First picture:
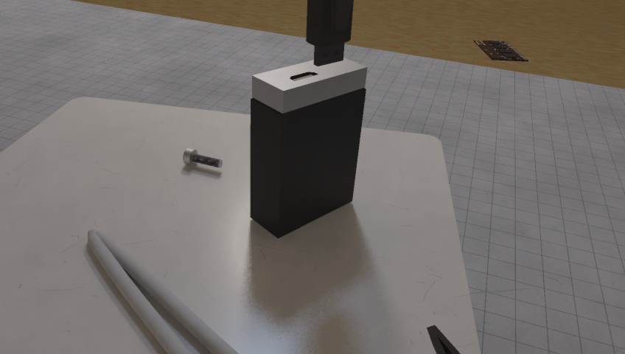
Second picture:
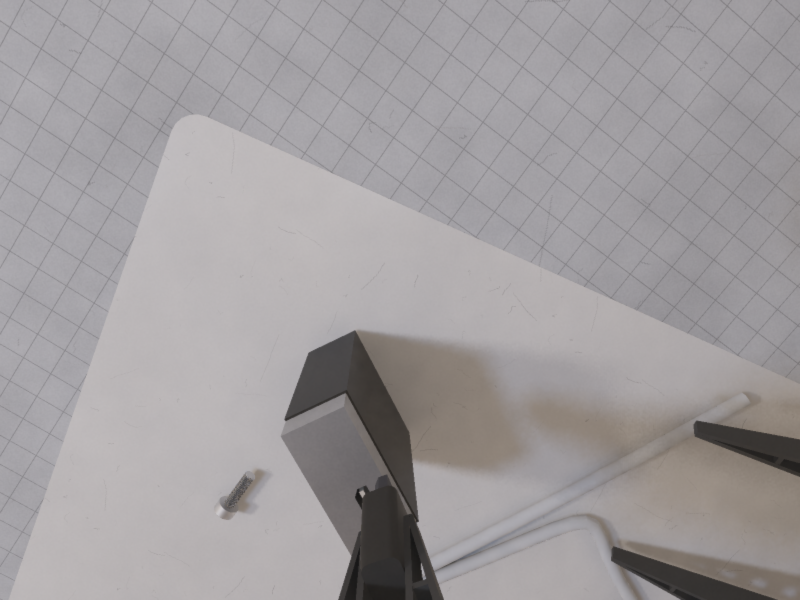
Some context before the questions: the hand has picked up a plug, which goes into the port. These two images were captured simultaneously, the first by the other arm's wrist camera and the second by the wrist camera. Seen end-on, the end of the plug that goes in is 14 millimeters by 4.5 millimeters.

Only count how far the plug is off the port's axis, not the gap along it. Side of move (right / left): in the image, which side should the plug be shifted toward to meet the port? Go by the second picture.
Left
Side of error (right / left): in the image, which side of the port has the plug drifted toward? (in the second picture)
Right
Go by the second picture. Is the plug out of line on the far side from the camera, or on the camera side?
On the camera side, 9 mm.
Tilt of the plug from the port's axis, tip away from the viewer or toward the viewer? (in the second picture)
toward
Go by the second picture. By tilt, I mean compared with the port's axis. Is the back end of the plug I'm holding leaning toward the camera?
No.
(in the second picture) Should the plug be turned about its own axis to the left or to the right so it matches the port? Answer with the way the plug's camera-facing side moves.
left
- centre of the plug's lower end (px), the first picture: (327, 62)
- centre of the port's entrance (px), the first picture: (303, 75)
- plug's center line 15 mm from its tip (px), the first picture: (329, 26)
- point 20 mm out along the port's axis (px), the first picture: (305, 30)
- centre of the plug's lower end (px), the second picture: (388, 496)
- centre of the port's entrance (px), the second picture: (369, 507)
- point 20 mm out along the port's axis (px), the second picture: (368, 550)
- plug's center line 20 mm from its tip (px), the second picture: (389, 541)
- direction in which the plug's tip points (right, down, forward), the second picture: [-0.03, -0.26, 0.96]
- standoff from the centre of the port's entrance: 8 mm
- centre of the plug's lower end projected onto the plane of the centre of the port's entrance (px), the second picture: (388, 481)
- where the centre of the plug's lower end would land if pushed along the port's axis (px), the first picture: (325, 79)
